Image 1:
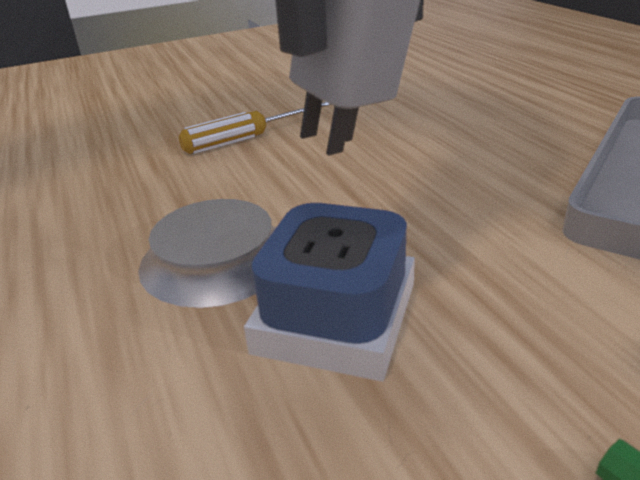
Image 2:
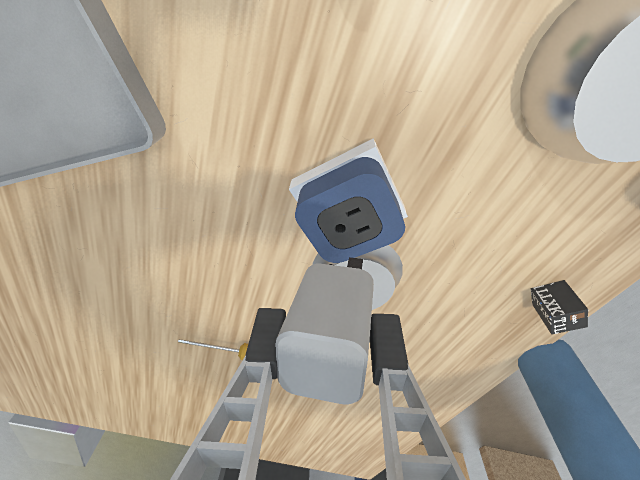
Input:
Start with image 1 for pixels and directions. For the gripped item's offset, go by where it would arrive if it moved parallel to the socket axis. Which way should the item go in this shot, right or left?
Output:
It should go left.
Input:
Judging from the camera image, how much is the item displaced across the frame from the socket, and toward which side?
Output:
2.4 mm toward the right
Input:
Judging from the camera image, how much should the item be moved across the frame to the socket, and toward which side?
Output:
2.4 mm toward the left
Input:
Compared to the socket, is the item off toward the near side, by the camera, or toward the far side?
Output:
Toward the far side, 2.6 mm.
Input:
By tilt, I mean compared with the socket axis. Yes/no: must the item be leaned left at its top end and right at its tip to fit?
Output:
yes
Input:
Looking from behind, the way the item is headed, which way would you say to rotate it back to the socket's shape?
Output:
Counterclockwise.
